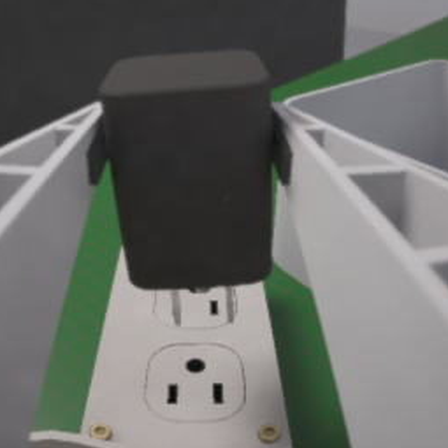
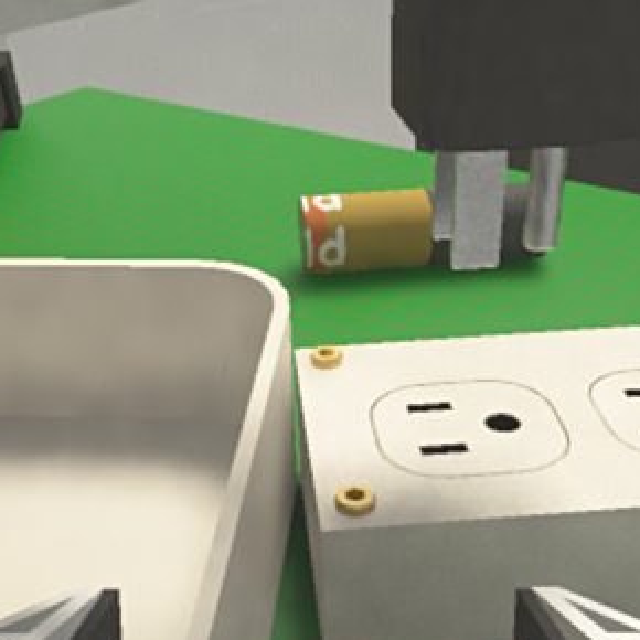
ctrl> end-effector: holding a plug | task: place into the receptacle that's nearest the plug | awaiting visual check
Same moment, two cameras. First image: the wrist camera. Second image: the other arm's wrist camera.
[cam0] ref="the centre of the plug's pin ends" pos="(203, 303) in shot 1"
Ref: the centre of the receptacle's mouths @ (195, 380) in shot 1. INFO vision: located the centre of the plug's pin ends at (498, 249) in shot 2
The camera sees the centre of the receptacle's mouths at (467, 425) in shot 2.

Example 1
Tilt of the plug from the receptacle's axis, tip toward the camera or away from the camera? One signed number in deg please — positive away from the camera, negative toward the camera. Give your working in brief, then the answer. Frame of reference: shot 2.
If it were straight, the plug would be seen about 68° from end-on
It's seen about 71° from end-on
Its back end leans 71 - 68 = 3° away from the camera, so its tip points toward the camera
Answer: -3
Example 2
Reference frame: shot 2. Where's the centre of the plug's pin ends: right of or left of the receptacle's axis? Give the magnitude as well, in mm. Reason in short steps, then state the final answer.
Tip at (498, 249), receptacle at (467, 425)
Gap along the axis ≈ 30.6 mm
Pushed straight in, it lands at (481, 432)
Its miss has a component of 14.5 px right
Scale that way ≈ 6.22 px/mm
Offset = 14.5 / 6.22 = 2.3 mm
Answer: Right, 2.3 mm
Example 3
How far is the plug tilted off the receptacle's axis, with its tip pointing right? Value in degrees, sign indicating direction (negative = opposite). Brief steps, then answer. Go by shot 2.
Tip at (498, 249)
20 mm back along its center line: (511, 95)
If it were straight, that would be at (513, 97)
The difference has a component of 2.3 px left
At about 7.91 px/mm, that's 2.3 / 7.91 = 0.3 mm
Its back end leans asin(0.3 / 20) = 1° that way, so its tip points right
Answer: 1
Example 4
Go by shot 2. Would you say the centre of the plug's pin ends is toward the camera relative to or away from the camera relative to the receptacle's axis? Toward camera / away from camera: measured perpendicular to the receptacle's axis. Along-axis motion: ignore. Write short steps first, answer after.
Shot 2: tip at (498, 249), receptacle at (467, 425)
Shot 1: tip at (203, 303), receptacle at (195, 380)
Let g be the gap along the axis, d the offset away from shot 2's camera, and s the offset to the right in shot 2
s ≈ 2.3 mm
In shot 2 it looks 25.0 mm out along the axis: 0.85 g + 0.53 d = 25.0
In shot 1 it looks 2.3 mm across the axis (right is positive): -0.96 d + 0.27 s = 2.3
Solving: g = 30.5 mm, d = -1.7 mm
Answer: Toward
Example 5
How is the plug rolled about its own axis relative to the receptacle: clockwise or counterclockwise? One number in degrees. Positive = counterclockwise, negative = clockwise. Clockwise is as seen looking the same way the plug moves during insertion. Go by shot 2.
1
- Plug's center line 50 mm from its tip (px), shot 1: (189, 123)
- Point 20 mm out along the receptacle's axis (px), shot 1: (194, 336)
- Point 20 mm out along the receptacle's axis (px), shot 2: (476, 312)
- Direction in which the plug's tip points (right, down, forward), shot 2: [0.03, 0.82, 0.58]
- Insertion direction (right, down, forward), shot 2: [0.03, 0.78, 0.62]
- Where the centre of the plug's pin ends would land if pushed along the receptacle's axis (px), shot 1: (203, 375)
